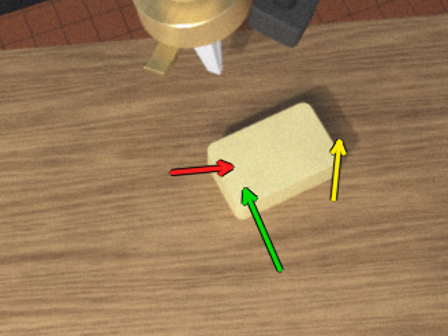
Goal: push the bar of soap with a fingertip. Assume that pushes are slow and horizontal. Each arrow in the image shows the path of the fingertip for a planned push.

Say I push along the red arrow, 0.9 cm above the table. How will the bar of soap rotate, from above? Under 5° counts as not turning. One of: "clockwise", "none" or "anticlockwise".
none
